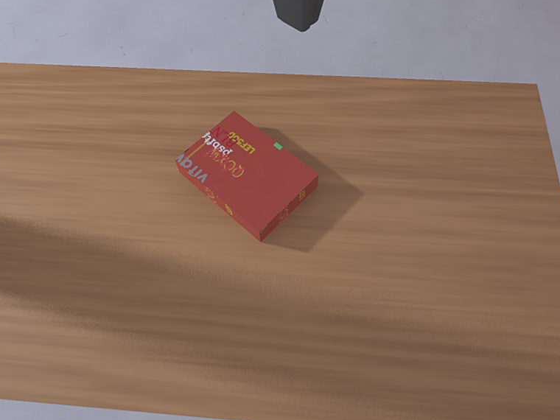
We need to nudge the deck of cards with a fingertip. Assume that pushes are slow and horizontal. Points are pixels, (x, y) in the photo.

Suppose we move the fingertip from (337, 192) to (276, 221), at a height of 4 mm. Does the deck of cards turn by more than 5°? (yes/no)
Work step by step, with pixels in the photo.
In the photo, it goes mostly left.
The center of mass is at (246, 173).
The push's line passes below the center of mass.
Pushing left, below the center of mass, turns it clockwise.
Answer: yes
